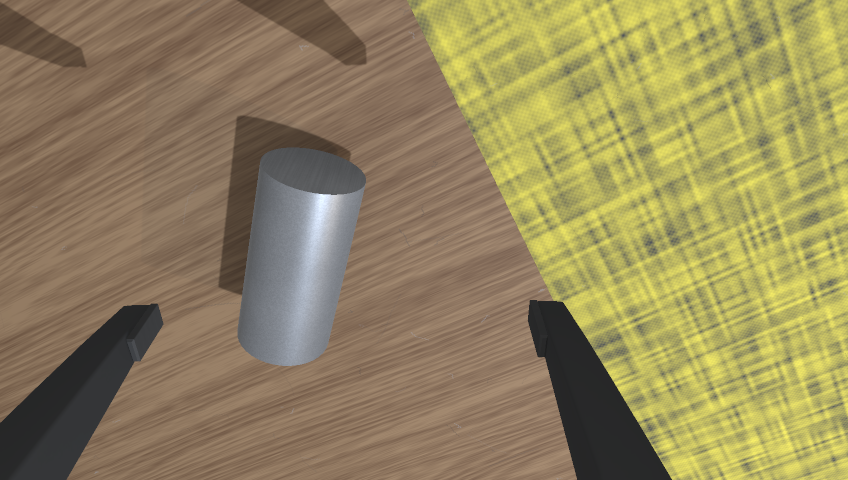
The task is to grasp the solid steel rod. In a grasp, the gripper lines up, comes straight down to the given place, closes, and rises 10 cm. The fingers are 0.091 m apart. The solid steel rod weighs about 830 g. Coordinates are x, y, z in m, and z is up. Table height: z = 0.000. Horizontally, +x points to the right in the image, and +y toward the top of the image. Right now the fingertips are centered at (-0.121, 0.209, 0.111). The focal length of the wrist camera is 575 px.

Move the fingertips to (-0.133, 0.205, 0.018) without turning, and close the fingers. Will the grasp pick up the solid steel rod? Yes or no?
No

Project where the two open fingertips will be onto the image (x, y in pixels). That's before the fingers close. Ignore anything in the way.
(224, 179) and (457, 177)

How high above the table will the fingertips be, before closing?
0.018 m

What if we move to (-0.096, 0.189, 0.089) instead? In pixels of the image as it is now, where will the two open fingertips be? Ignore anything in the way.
(289, 322) and (592, 319)

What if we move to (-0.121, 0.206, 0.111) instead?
(164, 323) and (527, 320)

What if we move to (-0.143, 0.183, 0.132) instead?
(60, 452) and (442, 448)

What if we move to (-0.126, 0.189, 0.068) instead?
(211, 283) and (487, 280)

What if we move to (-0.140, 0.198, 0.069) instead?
(161, 260) and (444, 258)
